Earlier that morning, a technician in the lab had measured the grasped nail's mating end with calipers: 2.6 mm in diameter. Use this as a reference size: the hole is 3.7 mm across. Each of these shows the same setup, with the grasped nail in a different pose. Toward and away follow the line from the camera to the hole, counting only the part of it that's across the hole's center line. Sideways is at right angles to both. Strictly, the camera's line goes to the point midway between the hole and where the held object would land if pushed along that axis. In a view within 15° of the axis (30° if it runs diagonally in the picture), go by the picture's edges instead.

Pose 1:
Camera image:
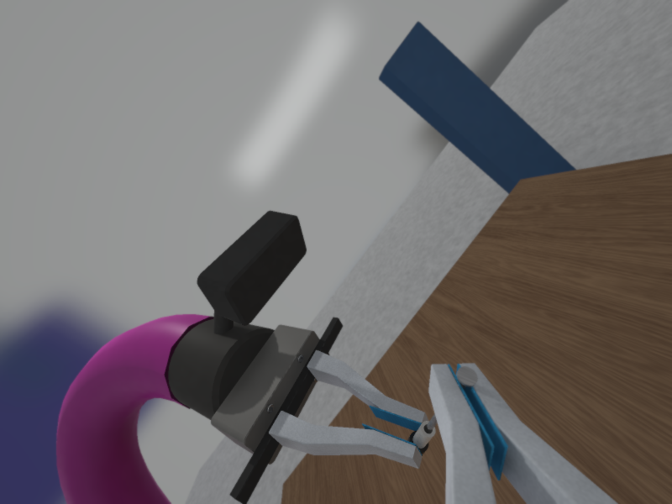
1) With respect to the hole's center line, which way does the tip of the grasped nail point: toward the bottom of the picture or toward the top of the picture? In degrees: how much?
0.0 degrees
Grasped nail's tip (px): [428, 428]
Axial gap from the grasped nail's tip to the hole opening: 0.0001 m

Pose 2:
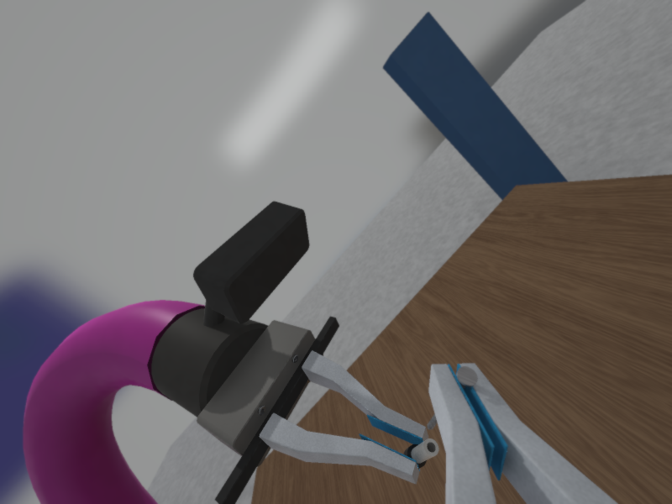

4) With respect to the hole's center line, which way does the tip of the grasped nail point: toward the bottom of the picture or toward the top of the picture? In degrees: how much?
Down, 2.4 degrees
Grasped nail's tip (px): [428, 428]
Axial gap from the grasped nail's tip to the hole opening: 0.0002 m

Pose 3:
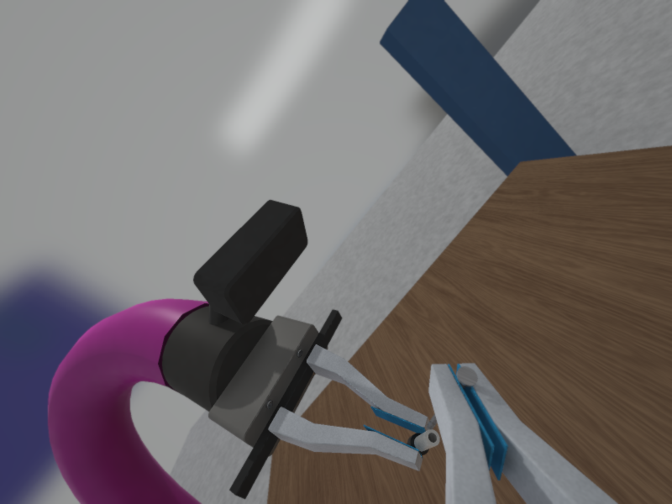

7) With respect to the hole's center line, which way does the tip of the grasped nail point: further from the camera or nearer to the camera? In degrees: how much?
Further, 0.2 degrees
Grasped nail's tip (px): [428, 428]
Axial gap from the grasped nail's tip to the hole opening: 0.0021 m

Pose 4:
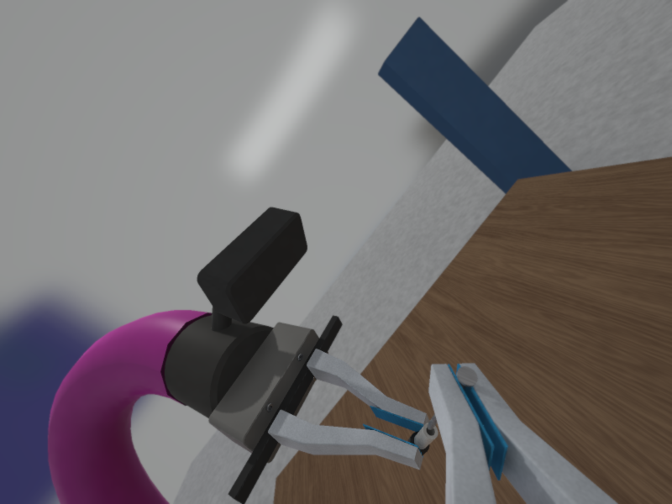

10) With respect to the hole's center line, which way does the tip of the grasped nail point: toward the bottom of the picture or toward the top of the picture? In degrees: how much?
Down, 0.8 degrees
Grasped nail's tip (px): [428, 428]
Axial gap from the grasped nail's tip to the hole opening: 0.0002 m

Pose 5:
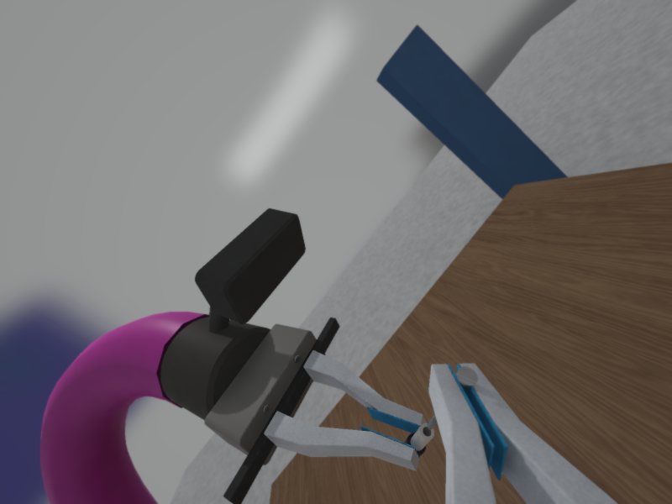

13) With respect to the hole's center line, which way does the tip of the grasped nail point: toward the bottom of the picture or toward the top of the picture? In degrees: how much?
0.0 degrees
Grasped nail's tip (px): [428, 428]
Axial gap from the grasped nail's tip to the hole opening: 0.0005 m

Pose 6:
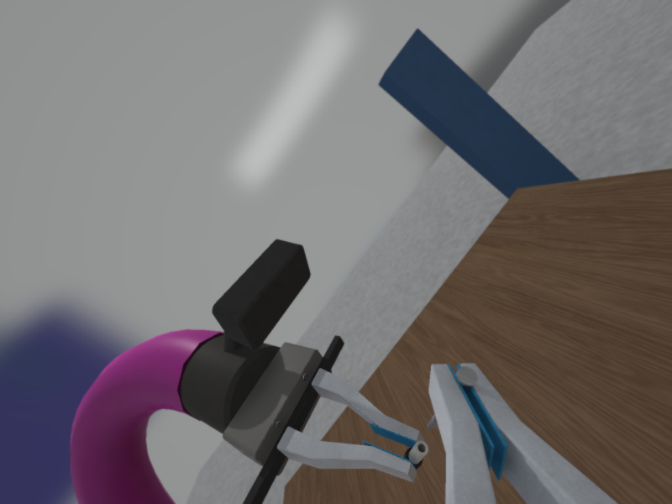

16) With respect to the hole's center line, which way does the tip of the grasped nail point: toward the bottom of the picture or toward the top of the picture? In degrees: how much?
0.0 degrees
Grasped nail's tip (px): [428, 428]
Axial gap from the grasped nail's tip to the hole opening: 0.0236 m

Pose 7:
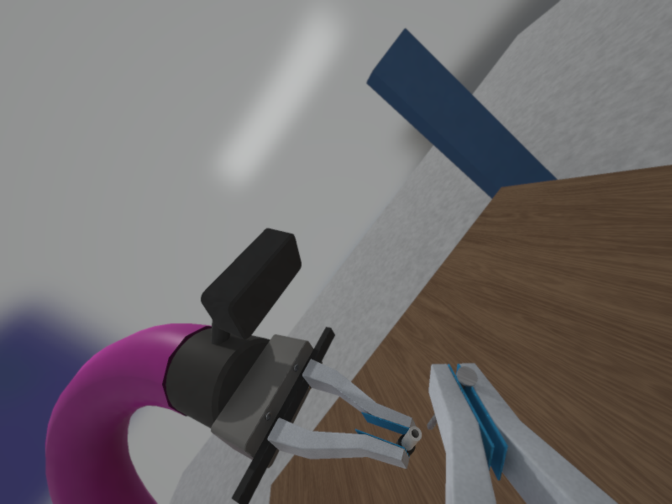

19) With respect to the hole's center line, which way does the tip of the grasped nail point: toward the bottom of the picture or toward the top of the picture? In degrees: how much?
Down, 0.2 degrees
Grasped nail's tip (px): [428, 428]
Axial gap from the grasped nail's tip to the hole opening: 0.0186 m
